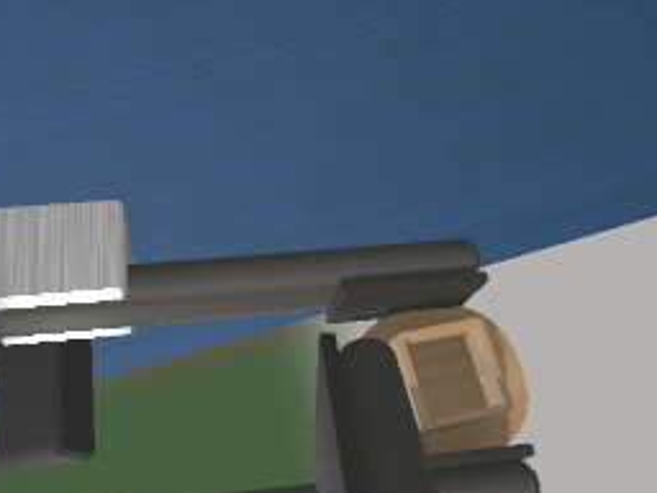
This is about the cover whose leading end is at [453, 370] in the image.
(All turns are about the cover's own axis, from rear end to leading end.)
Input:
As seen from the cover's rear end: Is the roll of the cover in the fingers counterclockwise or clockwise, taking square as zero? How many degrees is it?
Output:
6.0° clockwise
